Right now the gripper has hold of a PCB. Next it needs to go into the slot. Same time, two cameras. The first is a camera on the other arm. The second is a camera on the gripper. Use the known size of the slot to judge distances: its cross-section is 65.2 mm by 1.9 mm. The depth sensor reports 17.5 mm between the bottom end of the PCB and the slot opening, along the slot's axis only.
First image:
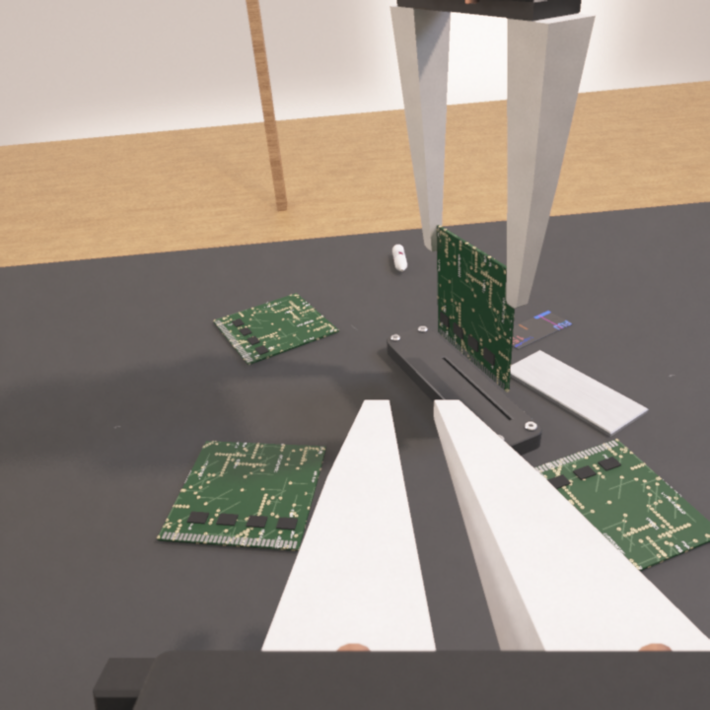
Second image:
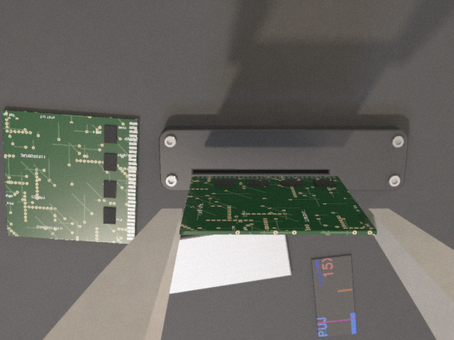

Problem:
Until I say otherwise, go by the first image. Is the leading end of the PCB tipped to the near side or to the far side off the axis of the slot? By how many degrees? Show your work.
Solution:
If it were straight, the PCB would be seen about 55° from end-on
It's seen about 55° from end-on
Its rear end leans 55 - 55 = 0°
Answer: 0 degrees
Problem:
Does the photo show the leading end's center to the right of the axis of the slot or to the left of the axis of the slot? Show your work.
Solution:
Leading end at (471, 359), slot at (474, 385)
Gap along the axis ≈ 17.5 mm
Pushed straight in, it lands at (470, 386)
Its miss has a component of 4.4 px left
Scale that way ≈ 1.87 px/mm
Offset = 4.4 / 1.87 = 2.4 mm
Answer: left
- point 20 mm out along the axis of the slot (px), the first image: (475, 355)
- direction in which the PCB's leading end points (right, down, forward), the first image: [0.09, 0.83, 0.56]
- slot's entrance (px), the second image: (260, 171)
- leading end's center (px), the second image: (264, 177)
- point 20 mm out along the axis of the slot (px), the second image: (263, 184)
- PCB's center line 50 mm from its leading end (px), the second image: (274, 216)
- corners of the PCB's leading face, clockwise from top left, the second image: (194, 175), (334, 175), (334, 179), (194, 179)
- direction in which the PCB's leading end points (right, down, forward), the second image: [0.00, -0.27, 0.96]
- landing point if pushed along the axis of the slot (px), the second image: (262, 167)
